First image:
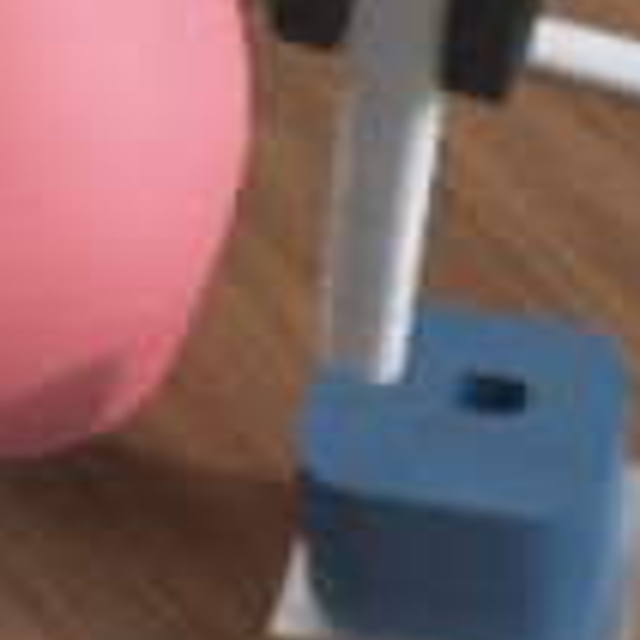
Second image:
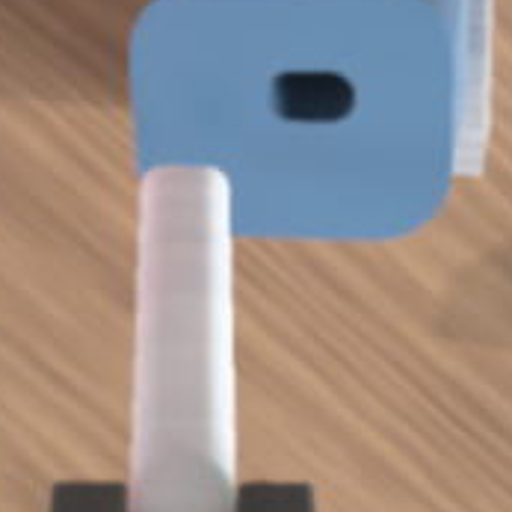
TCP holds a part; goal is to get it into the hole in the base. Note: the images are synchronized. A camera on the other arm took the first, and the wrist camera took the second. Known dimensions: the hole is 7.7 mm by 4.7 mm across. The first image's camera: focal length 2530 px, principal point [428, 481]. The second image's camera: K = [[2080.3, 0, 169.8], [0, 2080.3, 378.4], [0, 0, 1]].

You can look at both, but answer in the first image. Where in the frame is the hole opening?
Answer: [486, 393]

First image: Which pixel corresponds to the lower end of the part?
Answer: [359, 356]

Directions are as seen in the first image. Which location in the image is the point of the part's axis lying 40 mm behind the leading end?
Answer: [395, 60]

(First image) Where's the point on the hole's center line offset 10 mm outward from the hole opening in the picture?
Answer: [485, 312]

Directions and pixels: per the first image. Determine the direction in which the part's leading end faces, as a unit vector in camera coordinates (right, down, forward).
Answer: [-0.09, 0.48, 0.87]

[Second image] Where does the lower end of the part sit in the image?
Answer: [184, 187]

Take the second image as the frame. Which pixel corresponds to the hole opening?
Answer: [311, 96]

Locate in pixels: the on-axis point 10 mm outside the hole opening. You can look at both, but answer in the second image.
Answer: [295, 140]

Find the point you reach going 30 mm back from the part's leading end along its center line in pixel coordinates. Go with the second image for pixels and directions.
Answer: [183, 416]

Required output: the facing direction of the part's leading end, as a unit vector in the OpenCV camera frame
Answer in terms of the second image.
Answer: [0.01, -0.63, 0.77]

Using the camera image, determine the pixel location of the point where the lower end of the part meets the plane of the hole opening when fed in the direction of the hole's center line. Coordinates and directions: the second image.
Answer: [200, 151]

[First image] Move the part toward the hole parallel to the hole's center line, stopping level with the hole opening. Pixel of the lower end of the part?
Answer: [363, 421]

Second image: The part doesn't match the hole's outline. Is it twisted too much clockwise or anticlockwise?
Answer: clockwise

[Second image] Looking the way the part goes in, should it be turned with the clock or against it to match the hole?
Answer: Against it

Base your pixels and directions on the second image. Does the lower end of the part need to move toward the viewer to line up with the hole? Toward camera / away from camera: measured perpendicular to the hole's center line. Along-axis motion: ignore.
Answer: yes

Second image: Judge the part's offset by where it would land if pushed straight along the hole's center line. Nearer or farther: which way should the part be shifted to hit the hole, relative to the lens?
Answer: Nearer

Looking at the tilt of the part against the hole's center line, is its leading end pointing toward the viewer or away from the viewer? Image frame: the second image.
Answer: toward

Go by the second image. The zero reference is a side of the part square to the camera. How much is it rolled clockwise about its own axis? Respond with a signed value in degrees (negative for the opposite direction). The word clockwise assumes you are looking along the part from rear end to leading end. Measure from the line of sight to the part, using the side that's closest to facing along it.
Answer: 0

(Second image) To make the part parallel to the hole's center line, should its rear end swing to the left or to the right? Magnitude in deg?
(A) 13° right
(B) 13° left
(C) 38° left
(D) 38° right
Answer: B

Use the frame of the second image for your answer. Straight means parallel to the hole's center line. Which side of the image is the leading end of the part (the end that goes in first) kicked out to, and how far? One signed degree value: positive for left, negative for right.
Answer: 13°

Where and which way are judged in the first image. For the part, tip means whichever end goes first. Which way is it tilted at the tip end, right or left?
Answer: left

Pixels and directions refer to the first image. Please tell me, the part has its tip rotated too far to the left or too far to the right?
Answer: Too far to the left.
